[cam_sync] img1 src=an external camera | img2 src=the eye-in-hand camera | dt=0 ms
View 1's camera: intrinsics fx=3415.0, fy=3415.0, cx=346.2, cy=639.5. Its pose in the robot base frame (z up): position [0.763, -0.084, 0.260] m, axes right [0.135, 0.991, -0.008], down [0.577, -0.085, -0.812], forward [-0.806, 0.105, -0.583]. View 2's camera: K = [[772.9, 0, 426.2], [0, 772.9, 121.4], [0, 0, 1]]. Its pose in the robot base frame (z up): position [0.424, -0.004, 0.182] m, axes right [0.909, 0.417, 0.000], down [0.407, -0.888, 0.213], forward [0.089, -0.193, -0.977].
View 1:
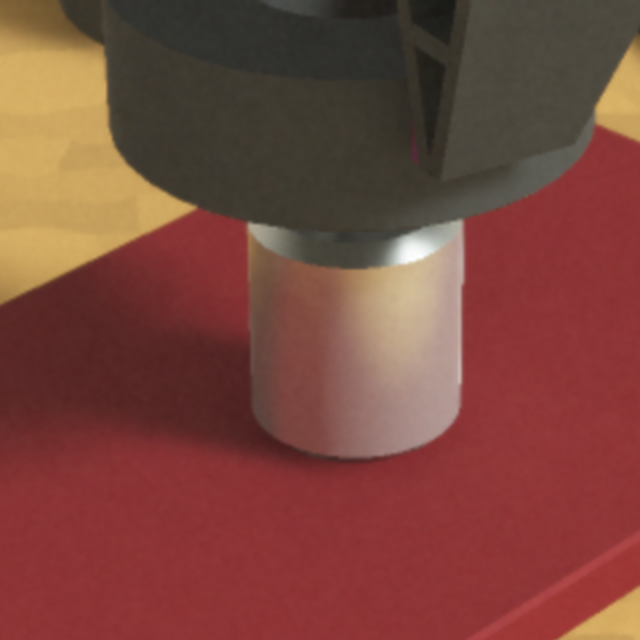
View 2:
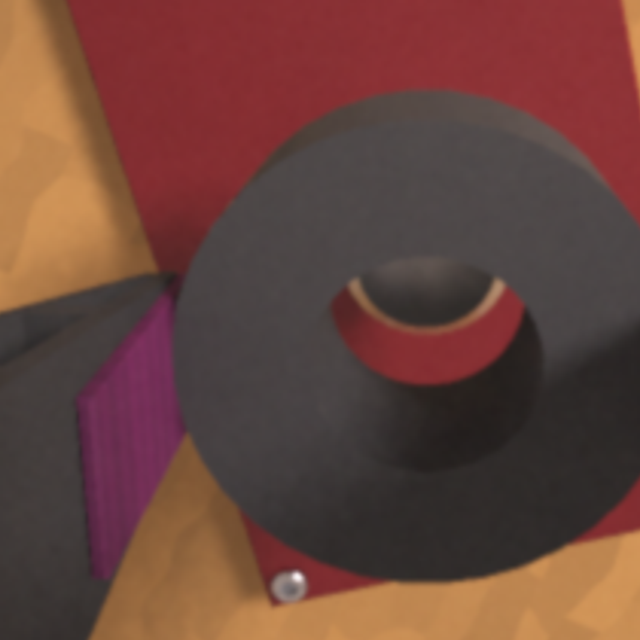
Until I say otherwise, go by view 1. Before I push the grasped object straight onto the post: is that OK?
Yes. It's lined up and straight, so guide it straight on.

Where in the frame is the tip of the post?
x=354, y=199

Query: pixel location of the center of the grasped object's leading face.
x=352, y=116

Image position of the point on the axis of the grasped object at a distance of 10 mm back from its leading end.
x=351, y=29

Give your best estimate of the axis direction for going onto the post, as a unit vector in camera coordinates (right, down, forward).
[0.01, 0.81, 0.58]

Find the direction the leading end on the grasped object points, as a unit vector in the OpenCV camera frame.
[0.01, 0.81, 0.58]

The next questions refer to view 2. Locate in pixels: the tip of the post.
x=426, y=262

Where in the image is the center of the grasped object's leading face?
x=426, y=296

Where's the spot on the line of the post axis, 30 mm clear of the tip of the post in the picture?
x=426, y=383

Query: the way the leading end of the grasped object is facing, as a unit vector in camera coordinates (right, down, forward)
[0.00, -0.21, 0.98]

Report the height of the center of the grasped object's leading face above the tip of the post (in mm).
10.0 mm

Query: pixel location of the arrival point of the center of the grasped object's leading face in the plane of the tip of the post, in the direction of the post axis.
x=426, y=264

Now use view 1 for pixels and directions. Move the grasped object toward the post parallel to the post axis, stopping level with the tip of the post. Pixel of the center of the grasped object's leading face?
x=352, y=199
